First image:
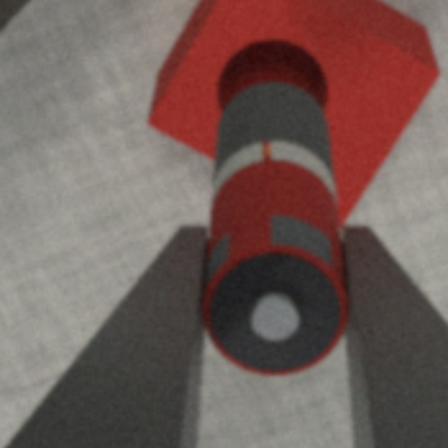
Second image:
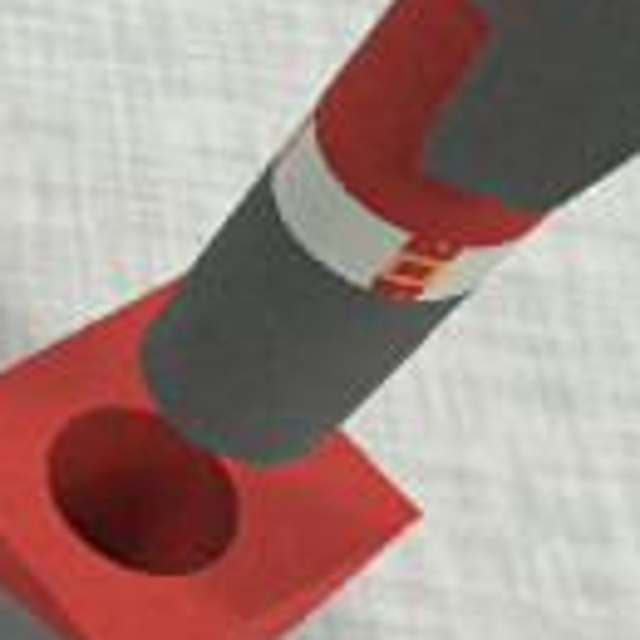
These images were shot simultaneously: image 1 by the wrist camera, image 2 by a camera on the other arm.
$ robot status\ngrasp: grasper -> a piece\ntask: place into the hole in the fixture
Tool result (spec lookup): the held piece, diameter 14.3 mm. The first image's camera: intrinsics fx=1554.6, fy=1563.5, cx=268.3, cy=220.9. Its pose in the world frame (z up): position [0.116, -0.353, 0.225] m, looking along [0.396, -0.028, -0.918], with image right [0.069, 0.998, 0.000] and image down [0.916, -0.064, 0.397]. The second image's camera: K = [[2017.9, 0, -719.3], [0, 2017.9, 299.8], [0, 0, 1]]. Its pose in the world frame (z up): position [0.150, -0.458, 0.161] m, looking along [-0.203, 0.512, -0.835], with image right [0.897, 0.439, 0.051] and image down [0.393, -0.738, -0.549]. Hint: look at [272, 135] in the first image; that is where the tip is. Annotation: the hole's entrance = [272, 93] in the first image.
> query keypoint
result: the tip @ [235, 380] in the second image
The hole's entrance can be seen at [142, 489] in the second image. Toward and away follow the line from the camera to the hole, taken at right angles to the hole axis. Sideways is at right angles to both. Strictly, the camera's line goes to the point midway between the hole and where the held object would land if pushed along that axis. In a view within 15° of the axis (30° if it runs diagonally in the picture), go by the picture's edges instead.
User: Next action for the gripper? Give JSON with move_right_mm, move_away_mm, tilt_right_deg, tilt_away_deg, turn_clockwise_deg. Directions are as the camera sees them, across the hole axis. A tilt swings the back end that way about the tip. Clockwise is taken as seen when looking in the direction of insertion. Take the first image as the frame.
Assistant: {"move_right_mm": 0.0, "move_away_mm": 0.0, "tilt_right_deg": 0, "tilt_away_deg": 0, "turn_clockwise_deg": 0}
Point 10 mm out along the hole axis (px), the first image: [272, 117]
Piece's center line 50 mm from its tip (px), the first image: [275, 313]
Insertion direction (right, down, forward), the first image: [0.00, -0.40, 0.92]
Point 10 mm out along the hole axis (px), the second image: [196, 426]
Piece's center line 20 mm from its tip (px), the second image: [374, 219]
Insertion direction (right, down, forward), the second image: [-0.05, 0.55, 0.83]
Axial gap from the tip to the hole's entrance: 17 mm
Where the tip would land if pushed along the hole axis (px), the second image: [141, 488]
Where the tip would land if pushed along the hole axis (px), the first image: [272, 92]
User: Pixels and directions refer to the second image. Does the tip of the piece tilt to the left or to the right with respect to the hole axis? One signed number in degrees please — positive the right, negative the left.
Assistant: 0
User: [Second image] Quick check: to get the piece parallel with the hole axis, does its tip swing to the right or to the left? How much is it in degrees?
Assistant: 0°
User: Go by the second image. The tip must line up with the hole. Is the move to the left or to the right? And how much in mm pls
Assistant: 0 mm
